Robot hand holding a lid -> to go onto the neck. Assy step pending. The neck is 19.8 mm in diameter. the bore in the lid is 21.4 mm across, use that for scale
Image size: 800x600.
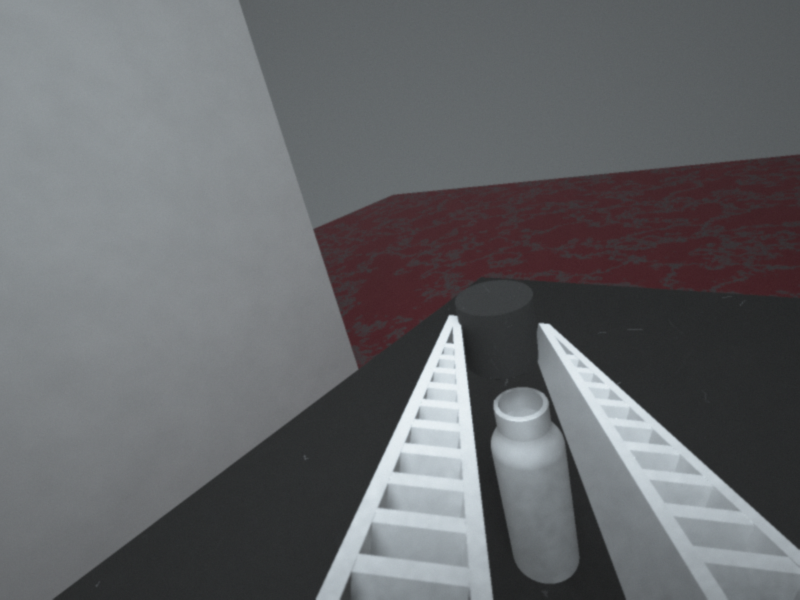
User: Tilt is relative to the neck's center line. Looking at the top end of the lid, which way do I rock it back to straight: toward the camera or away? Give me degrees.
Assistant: Away from the camera, 2.7°

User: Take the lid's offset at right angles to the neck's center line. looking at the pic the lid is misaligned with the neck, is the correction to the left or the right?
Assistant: to the right

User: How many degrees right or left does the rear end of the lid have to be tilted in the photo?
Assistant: 1.9° left.

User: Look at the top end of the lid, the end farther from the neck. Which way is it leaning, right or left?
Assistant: Right

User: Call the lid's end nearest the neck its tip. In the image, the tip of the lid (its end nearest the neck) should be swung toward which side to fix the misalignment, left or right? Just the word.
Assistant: right
